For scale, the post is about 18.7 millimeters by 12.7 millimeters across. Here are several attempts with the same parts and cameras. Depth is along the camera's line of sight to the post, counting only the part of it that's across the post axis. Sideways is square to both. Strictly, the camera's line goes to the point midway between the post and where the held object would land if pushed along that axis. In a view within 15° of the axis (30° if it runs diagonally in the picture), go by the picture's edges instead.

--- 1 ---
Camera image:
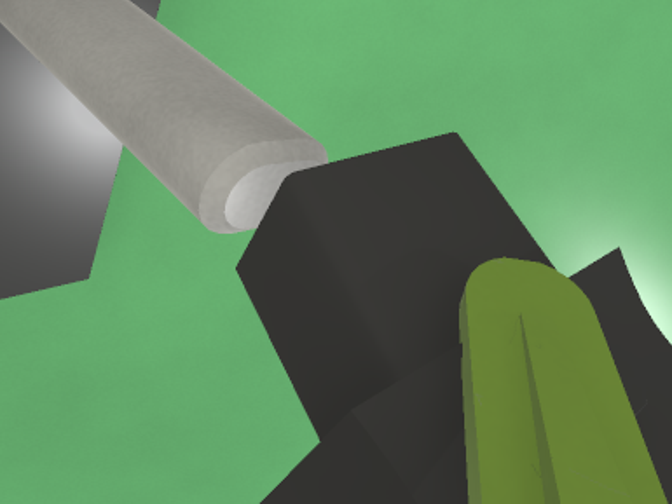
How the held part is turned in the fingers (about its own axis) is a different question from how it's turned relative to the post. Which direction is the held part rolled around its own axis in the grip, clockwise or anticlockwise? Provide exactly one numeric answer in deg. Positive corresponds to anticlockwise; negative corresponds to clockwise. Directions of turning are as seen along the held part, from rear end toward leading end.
-1
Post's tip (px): (278, 193)
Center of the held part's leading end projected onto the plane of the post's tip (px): (312, 166)

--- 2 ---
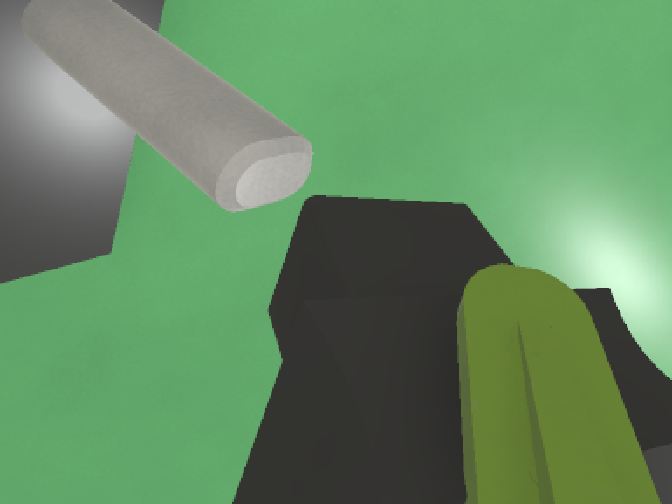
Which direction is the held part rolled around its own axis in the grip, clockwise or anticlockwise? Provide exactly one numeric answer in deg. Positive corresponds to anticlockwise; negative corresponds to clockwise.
-9
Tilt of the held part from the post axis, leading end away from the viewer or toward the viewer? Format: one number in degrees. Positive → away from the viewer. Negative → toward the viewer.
20
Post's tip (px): (275, 178)
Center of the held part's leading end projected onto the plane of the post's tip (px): (268, 175)

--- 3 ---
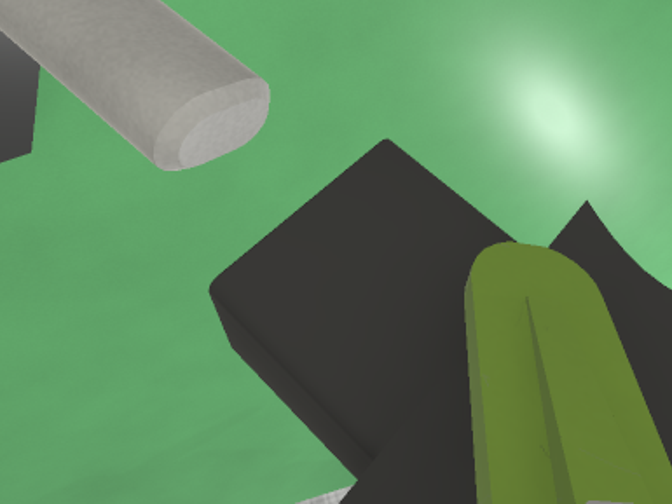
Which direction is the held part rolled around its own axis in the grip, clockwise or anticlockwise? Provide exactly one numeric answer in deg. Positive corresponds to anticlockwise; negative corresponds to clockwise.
24
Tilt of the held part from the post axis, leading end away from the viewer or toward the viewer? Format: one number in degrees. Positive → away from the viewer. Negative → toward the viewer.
2
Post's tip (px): (226, 131)
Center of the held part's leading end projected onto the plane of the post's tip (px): (196, 145)

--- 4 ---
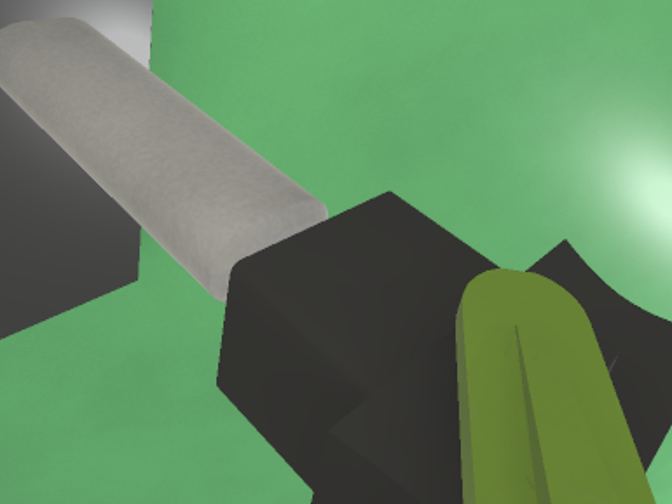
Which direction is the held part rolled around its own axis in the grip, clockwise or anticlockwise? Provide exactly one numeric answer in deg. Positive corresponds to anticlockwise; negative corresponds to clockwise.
0
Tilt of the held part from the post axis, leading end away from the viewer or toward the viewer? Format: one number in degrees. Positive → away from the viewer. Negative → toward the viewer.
0
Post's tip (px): (283, 257)
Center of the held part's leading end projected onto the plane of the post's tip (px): (283, 257)
